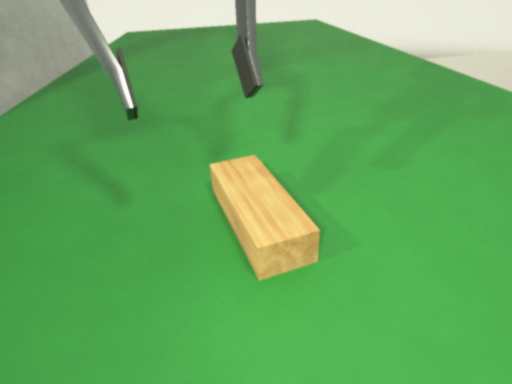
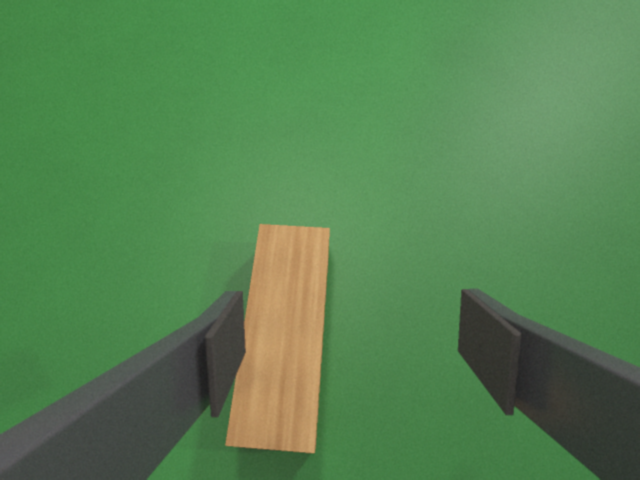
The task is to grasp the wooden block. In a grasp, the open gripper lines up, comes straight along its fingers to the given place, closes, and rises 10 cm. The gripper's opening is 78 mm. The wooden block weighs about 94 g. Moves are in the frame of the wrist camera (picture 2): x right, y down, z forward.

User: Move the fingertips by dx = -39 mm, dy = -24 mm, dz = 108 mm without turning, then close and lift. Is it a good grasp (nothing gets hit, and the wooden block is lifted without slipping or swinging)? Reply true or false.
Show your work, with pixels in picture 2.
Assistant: Open fingertips: [219, 248] and [338, 247]
Their height above the table: 15 mm
Way in: clear.
The fingers overlap it by 25 mm from their tips.
Width at the pads: 44 mm
Once gripped, the pads press on it head-on.
Weight: about 94 g
Center of mass: [286, 329]
The pads can hold that.
Answer: true
